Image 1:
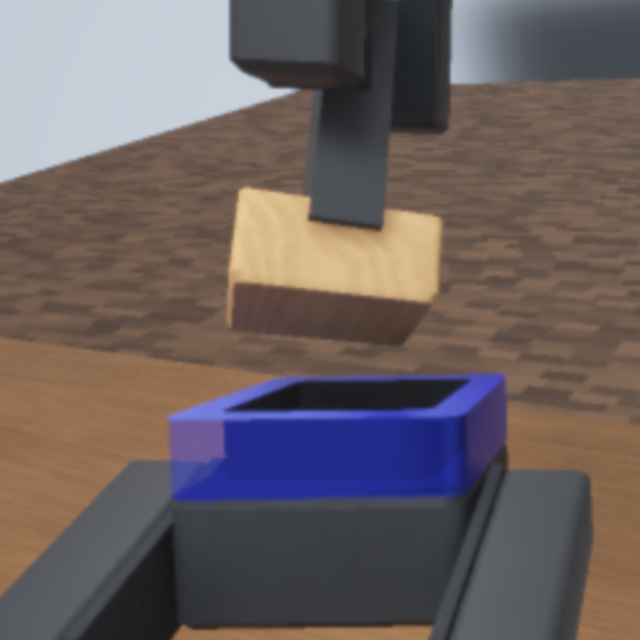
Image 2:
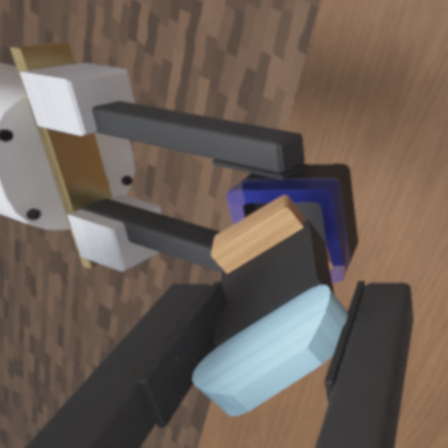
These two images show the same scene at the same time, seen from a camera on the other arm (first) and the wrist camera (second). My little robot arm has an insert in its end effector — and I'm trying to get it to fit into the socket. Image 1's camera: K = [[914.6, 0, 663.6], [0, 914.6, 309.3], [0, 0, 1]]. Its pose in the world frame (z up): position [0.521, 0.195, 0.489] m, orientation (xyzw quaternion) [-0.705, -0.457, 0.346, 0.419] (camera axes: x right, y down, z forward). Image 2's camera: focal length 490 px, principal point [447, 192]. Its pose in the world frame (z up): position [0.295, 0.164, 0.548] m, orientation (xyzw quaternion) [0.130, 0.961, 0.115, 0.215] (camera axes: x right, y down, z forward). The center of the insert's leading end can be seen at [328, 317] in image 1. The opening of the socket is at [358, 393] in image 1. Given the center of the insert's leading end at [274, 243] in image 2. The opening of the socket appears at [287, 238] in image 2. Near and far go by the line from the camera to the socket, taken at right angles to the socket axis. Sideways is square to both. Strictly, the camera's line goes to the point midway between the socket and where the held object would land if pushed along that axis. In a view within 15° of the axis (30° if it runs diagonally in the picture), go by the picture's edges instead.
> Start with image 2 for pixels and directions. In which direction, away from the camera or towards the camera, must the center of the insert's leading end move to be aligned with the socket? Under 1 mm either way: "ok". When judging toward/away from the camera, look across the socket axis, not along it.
away

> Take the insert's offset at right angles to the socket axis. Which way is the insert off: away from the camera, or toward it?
toward

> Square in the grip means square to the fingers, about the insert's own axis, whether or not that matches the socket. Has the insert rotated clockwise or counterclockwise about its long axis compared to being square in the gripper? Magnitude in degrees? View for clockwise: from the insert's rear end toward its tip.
counterclockwise, 25°
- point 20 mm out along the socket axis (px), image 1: [353, 236]

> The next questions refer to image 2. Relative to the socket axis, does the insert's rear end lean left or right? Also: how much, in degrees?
right, 16°

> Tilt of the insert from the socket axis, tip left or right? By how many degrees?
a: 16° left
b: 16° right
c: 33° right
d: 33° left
a

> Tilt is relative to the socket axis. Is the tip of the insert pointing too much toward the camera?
No

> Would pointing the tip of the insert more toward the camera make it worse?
No
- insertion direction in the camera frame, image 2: [0.04, -0.39, 0.92]

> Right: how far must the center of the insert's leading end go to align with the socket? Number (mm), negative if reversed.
+2

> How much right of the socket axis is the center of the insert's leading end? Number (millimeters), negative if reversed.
-2
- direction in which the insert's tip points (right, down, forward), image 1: [0.02, 0.96, -0.29]
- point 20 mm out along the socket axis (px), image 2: [262, 272]
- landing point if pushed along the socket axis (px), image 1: [330, 394]

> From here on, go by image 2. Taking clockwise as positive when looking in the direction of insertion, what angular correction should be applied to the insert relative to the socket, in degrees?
25°
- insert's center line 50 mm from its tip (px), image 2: [277, 352]
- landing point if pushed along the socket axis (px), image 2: [285, 228]

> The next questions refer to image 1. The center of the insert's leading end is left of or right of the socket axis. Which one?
left

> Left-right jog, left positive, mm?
-3 mm
